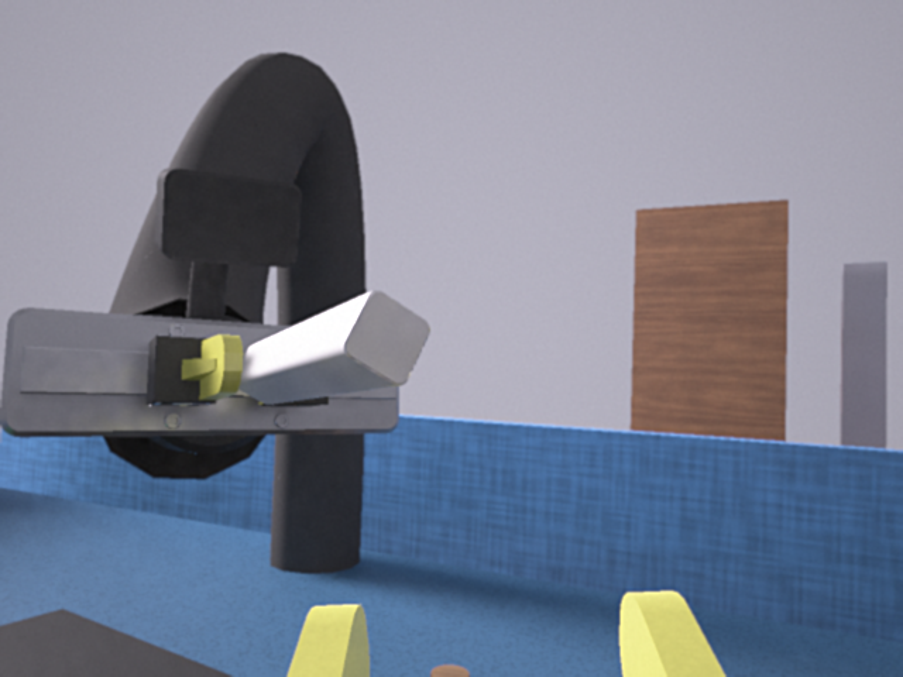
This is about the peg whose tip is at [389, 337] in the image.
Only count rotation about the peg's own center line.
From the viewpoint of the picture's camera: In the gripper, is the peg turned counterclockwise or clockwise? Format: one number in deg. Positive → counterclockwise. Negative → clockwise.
-27
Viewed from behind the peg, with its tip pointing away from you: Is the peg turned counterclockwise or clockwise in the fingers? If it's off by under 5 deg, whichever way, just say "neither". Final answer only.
counterclockwise
